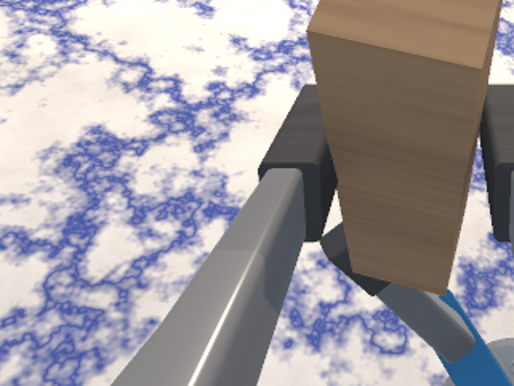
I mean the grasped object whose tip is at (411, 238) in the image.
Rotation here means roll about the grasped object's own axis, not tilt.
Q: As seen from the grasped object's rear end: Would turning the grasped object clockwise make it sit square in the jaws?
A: No
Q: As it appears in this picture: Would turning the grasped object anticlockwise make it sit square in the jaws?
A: Yes
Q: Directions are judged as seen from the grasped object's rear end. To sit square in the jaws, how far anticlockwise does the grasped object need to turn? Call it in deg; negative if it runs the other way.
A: 13.7
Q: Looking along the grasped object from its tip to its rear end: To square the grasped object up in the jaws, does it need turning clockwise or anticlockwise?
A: Clockwise
